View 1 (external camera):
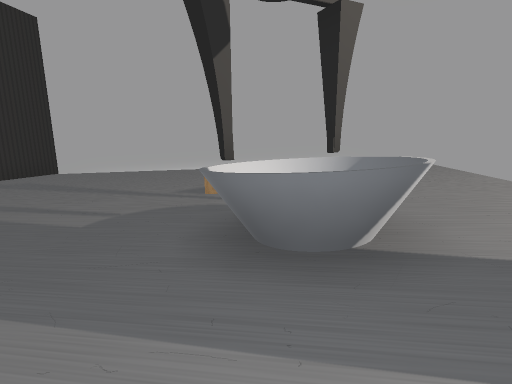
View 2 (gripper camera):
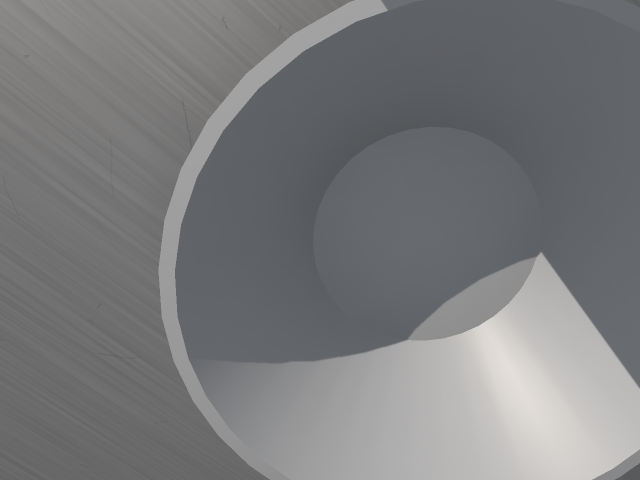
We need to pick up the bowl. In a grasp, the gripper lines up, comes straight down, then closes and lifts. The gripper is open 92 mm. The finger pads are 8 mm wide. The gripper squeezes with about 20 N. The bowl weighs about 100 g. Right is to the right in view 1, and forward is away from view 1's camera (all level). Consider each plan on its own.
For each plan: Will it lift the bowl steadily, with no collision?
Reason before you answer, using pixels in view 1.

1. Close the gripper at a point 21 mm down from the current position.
Open fingertips: (233, 188) and (330, 177)
Their height above the table: 24 mm
Way in: a finger hits the bowl at (230, 163).
Answer: No.

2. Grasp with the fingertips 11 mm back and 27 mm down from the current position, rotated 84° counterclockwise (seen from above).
Open fingertips: (262, 185) and (321, 200)
Their height above the table: 18 mm
Way in: clear.
The fingers overlap it by 25 mm from their tips.
Width at the pads: 22 mm
Once gripped, the pads press on it about 25° from head-on.
Weight: about 100 g
Center of mass: (311, 202), 55 mm horizontally from the middle of where it's gripped
That's more twist than the pads can resist.
Answer: No.
